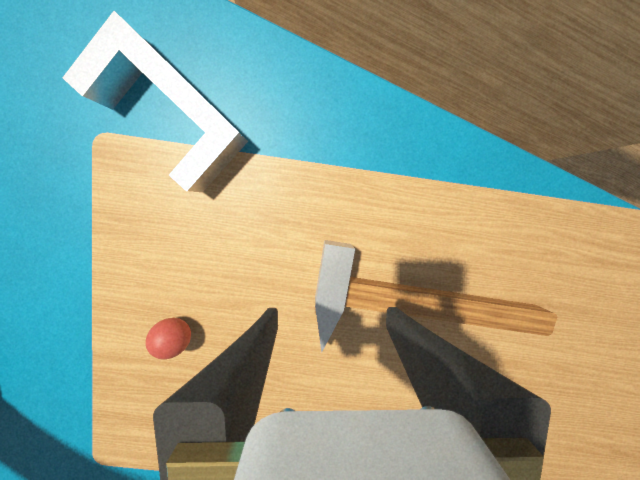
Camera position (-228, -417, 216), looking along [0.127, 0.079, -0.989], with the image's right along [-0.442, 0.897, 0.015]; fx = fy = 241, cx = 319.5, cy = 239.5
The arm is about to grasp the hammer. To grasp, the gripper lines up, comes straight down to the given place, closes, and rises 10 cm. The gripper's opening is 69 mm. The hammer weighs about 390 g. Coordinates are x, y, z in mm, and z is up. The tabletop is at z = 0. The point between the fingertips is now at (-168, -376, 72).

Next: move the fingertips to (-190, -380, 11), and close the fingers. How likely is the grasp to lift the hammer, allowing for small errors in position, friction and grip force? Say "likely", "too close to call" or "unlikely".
likely
